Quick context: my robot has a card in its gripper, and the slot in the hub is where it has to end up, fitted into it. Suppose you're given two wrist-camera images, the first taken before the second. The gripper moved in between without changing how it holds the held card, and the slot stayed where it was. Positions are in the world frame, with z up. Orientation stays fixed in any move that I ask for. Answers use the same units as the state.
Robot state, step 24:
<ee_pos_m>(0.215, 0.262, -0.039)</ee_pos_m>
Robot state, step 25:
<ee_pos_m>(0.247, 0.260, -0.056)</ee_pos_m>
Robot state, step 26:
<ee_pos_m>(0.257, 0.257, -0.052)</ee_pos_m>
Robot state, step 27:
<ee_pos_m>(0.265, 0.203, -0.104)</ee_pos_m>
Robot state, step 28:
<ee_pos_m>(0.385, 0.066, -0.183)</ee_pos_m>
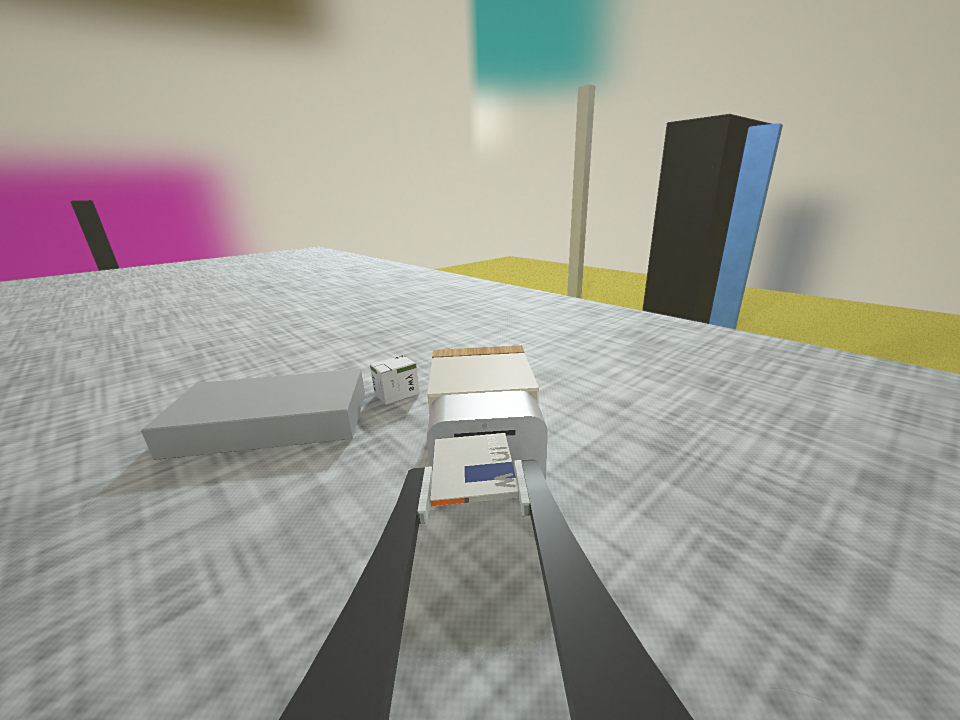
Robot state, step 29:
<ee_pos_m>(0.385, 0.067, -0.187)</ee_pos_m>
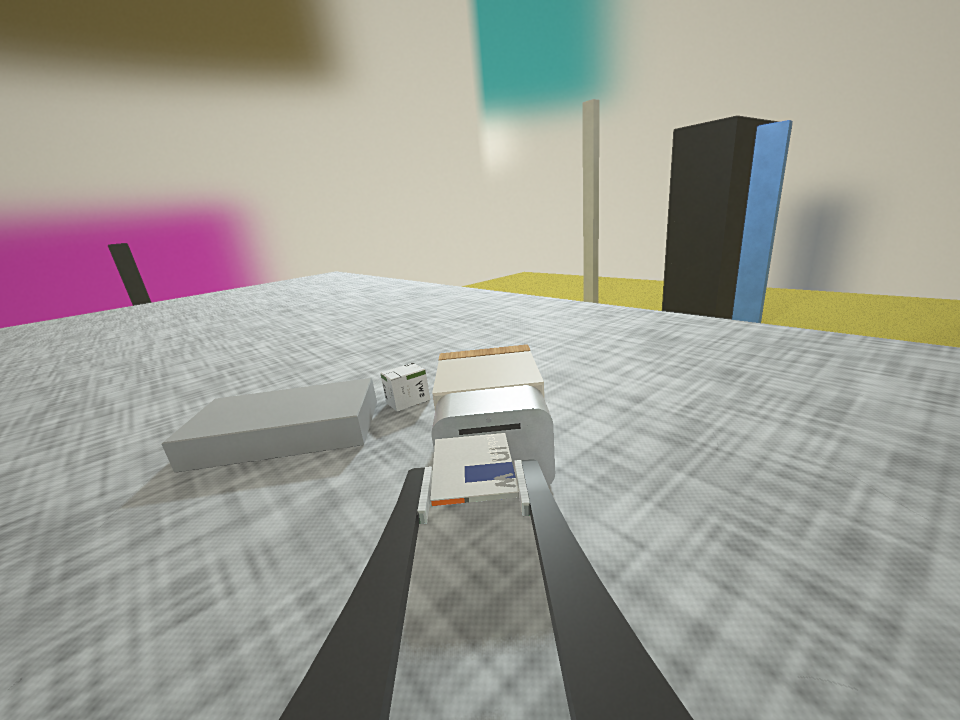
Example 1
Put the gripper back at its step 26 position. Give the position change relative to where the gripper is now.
(-0.128, 0.190, 0.135)
